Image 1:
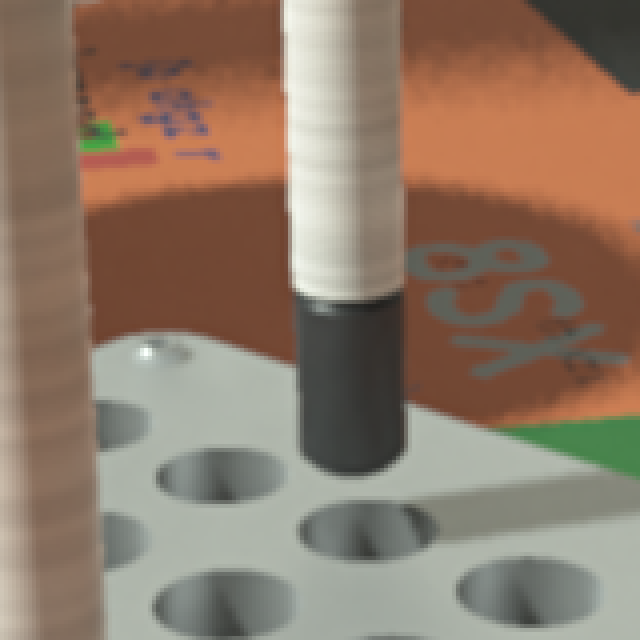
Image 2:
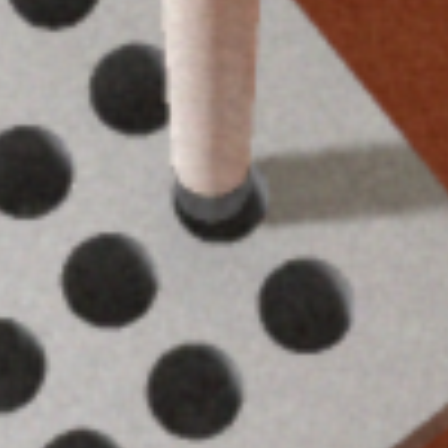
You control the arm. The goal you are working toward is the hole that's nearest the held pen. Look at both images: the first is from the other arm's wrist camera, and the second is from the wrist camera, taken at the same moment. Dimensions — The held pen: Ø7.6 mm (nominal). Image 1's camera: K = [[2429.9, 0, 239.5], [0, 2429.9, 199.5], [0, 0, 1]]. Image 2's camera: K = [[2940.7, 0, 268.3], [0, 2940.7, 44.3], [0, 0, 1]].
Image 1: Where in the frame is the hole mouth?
(368, 530)

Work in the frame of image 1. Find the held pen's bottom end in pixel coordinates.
(353, 461)

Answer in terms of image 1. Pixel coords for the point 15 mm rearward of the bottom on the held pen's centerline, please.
(348, 260)

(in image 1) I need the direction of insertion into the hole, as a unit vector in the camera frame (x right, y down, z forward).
[0.04, 0.95, 0.32]

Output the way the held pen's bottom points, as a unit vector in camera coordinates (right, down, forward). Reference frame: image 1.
[0.04, 0.95, 0.32]

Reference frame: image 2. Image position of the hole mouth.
(220, 196)

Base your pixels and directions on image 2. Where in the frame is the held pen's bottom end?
(211, 186)

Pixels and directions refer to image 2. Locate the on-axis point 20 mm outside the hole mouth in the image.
(221, 155)

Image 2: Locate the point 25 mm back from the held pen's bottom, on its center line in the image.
(211, 131)

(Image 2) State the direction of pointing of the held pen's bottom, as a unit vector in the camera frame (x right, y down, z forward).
[-0.02, 0.25, 0.97]

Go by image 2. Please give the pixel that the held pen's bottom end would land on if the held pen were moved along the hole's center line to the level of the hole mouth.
(211, 196)

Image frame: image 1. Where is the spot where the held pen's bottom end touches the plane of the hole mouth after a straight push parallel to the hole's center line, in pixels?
(355, 531)

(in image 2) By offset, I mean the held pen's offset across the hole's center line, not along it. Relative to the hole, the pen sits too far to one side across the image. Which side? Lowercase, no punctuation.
left

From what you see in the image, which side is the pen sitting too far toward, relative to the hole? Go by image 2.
The left

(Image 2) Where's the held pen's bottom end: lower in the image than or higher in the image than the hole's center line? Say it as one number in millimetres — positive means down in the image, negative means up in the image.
0.0

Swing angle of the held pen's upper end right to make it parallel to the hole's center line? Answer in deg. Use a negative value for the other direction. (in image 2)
0
